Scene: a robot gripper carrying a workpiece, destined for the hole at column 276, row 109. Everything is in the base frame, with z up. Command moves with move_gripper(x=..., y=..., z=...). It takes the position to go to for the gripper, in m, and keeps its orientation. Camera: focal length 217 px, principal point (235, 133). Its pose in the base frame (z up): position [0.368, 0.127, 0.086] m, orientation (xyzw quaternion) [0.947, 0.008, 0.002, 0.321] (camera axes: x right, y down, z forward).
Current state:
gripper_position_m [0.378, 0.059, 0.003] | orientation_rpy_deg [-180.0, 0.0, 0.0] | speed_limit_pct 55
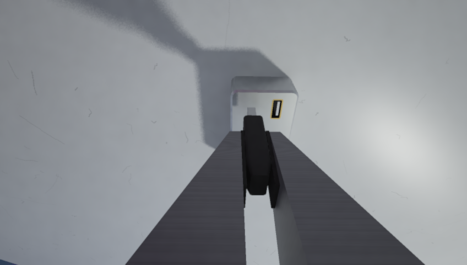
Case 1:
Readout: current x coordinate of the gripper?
0.378 m
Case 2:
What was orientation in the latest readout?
[-180.0, 0.0, 0.0]
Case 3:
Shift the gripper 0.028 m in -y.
move_gripper(x=0.378, y=0.031, z=0.003)
